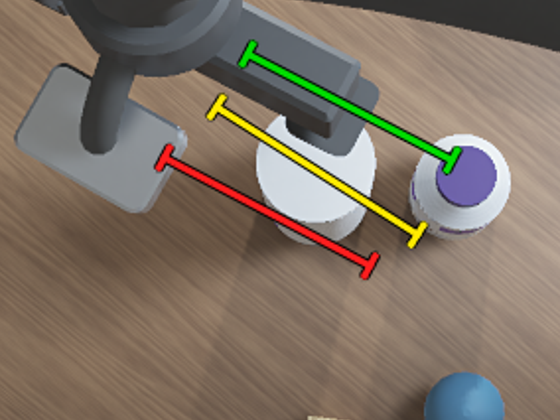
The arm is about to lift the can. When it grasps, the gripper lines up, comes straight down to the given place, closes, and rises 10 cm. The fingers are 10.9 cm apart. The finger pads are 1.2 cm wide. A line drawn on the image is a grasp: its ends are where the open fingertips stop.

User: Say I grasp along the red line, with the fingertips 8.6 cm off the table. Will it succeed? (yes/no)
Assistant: no
